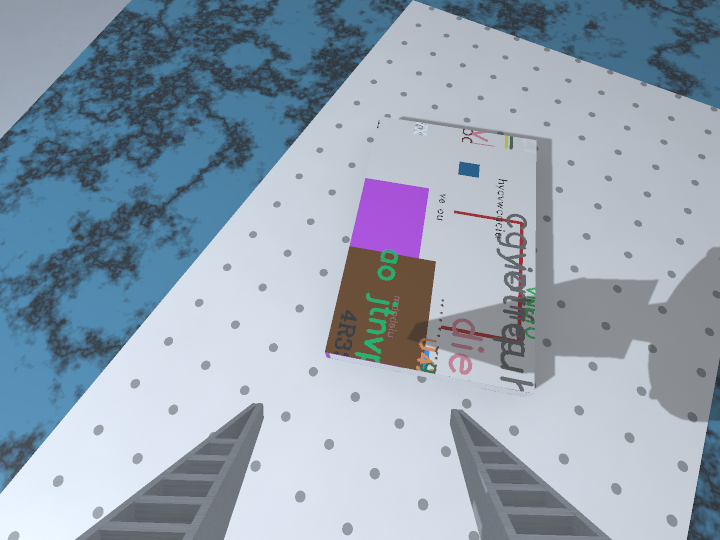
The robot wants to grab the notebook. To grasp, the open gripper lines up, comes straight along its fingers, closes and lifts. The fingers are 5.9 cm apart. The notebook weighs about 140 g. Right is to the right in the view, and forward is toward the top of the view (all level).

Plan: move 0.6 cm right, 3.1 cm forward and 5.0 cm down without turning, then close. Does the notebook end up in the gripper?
No
